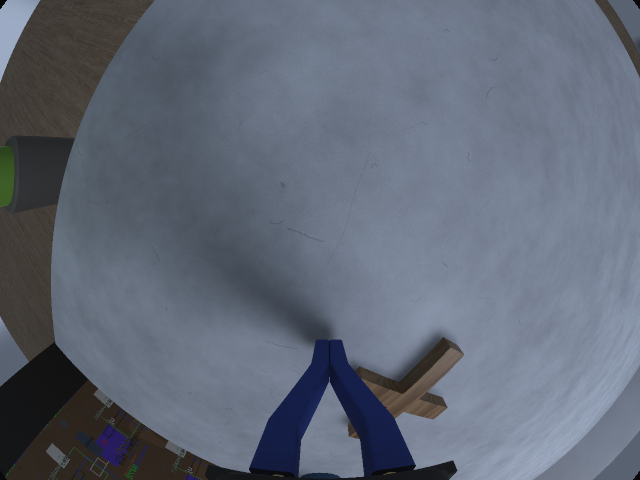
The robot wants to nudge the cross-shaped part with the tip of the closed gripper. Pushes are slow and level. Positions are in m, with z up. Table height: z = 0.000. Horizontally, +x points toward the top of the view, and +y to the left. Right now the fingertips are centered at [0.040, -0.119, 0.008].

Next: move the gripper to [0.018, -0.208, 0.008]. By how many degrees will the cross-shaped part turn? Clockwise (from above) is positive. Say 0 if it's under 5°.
24

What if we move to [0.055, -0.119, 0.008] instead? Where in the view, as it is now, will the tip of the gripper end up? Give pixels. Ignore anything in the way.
[329, 330]

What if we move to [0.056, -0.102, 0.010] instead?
[299, 329]

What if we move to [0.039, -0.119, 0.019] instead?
[329, 361]
